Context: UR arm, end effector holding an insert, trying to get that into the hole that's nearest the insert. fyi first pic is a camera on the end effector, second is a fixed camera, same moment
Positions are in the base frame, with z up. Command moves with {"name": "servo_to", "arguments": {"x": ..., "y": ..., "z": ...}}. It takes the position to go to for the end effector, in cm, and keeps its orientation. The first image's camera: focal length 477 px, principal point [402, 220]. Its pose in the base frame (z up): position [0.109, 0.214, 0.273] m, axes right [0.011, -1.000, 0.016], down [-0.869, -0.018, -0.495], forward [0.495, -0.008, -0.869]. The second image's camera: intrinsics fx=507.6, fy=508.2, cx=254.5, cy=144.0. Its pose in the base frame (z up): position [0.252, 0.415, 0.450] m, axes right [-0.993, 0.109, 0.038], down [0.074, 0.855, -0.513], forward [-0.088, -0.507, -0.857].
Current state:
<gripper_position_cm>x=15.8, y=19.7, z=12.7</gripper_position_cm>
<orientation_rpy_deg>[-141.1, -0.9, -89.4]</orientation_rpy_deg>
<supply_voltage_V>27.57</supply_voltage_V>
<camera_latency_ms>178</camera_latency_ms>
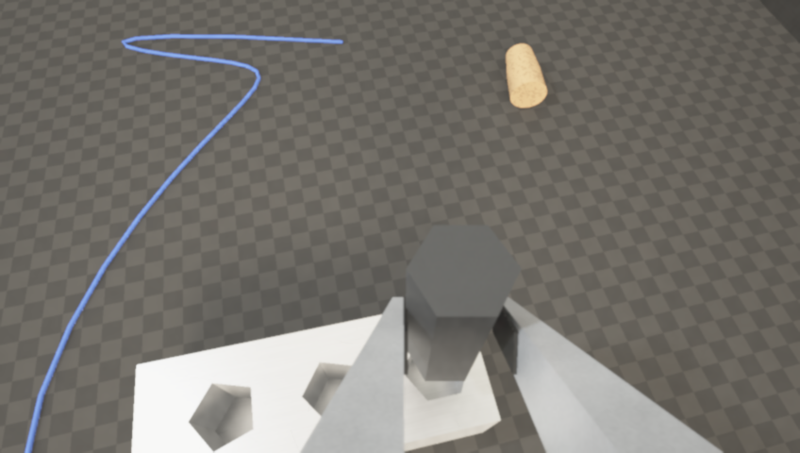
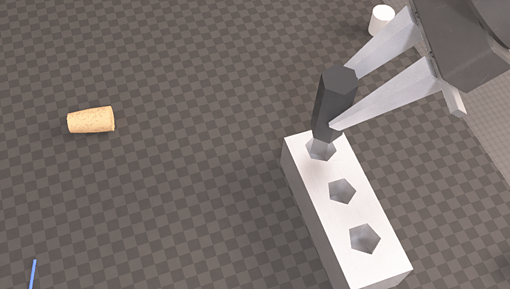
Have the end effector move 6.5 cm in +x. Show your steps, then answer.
Now at x=15.8, y=19.7, z=12.7
Move by x=6.5, y=0.0, z=0.0
x: 15.8 + 6.5 = 22.3
y: 19.7 + 0.0 = 19.7
z: 12.7 + 0.0 = 12.7
Answer: {"name": "servo_to", "arguments": {"x": 22.3, "y": 19.7, "z": 12.7}}
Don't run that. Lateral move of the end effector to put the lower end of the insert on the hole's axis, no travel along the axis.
{"name": "servo_to", "arguments": {"x": 15.8, "y": 19.7, "z": 12.7}}
